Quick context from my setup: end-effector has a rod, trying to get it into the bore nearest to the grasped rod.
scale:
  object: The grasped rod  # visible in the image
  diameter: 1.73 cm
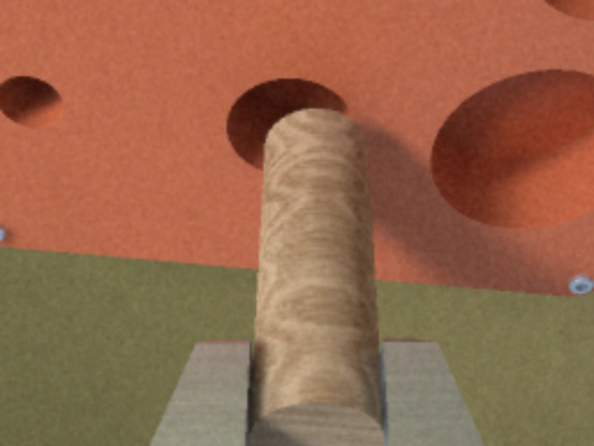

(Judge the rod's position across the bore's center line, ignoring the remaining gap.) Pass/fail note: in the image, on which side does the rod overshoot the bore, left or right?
Right
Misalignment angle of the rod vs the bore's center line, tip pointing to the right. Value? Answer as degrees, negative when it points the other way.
0
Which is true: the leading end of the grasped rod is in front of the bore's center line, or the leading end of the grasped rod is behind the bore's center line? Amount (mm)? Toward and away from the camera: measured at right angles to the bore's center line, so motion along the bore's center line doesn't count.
1.1 mm in front
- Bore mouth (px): (290, 129)
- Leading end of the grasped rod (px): (316, 149)
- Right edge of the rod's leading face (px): (368, 149)
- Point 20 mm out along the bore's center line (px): (288, 213)
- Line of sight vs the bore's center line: 41°
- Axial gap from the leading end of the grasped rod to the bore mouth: 6.0 mm
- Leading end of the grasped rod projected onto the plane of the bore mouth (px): (316, 125)
